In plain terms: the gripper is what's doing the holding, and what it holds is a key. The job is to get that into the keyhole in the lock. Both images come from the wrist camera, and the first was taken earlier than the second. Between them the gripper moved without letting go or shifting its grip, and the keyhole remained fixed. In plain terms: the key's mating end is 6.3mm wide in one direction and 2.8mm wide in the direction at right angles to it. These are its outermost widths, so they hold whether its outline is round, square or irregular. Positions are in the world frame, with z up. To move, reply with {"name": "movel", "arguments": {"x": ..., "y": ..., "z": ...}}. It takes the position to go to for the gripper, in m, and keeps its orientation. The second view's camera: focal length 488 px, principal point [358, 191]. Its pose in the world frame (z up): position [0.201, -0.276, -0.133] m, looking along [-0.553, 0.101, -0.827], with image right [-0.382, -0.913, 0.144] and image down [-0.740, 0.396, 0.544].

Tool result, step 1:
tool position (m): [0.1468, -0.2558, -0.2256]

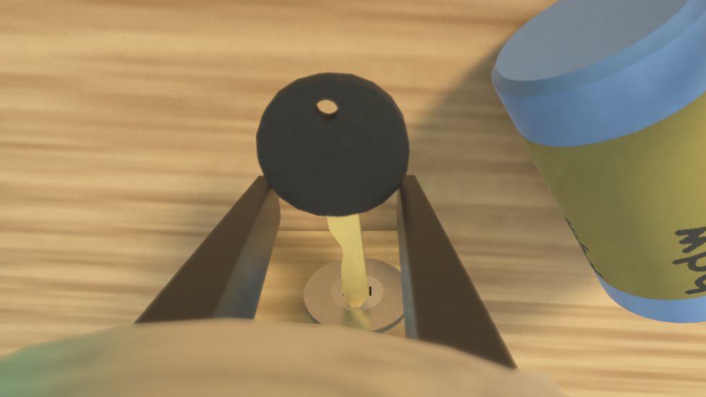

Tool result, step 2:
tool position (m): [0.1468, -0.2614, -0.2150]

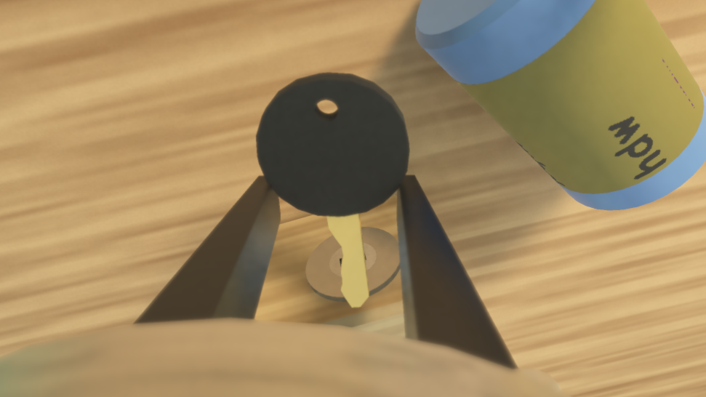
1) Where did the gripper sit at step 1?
[0.1468, -0.2558, -0.2256]
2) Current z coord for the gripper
-0.2150
